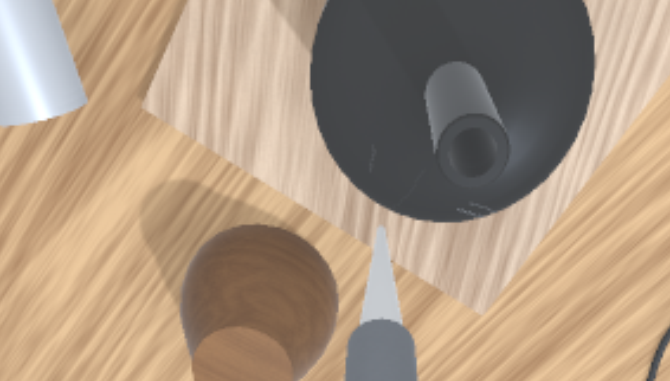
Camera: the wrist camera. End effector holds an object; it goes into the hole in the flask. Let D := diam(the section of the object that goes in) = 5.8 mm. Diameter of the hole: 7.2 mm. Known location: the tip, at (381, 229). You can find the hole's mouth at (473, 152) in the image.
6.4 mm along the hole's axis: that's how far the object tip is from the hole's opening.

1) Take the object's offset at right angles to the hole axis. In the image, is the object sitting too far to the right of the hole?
No
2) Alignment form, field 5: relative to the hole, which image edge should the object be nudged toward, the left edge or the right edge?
Right edge
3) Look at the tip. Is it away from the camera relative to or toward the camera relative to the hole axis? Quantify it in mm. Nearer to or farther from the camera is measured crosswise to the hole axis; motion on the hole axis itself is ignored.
Away, 7.0 mm
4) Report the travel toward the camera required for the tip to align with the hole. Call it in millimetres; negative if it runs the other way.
7.0
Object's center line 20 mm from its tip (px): (381, 284)
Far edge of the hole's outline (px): (475, 176)
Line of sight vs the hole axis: 17 deg
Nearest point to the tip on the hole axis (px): (477, 165)
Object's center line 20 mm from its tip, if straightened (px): (381, 284)
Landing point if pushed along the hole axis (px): (381, 215)
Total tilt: 0 deg
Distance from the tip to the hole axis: 16.7 mm
